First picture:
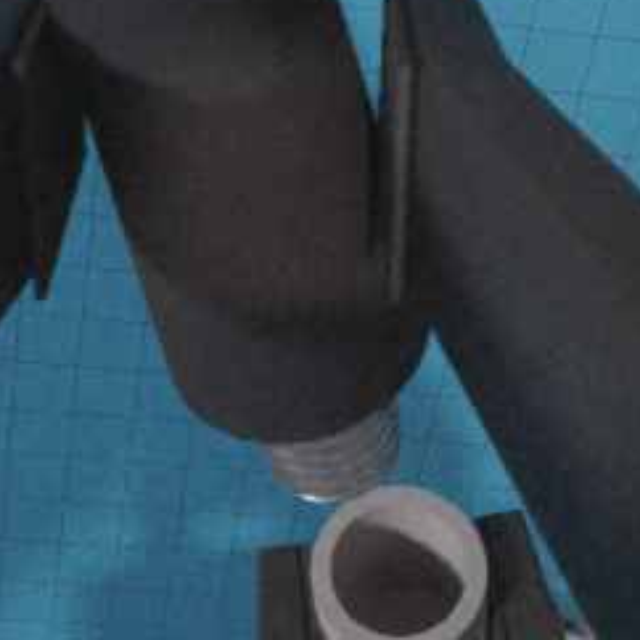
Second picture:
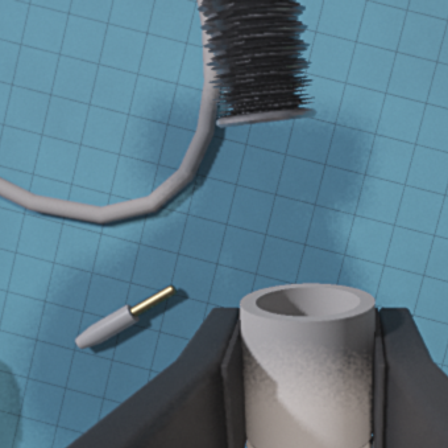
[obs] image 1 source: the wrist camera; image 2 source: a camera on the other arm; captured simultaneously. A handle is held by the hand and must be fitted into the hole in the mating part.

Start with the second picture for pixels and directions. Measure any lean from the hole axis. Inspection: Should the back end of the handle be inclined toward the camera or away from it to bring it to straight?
The back end should be inclined 2° toward the camera.

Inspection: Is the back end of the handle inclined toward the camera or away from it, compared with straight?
The back end is inclined 2° away from the camera.

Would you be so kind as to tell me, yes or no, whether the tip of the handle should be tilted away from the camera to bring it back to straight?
Yes

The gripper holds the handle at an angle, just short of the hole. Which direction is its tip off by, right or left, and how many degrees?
Right, 6 degrees

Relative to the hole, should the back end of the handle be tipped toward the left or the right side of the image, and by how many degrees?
Toward the right side, 6 degrees

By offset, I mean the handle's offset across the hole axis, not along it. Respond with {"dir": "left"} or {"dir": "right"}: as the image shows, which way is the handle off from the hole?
{"dir": "left"}

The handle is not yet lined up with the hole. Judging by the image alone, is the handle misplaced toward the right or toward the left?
Toward the left

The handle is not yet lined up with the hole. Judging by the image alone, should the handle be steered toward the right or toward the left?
Toward the right

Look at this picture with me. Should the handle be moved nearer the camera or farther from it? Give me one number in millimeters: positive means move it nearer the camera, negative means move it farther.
+1.6 mm

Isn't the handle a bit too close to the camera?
No
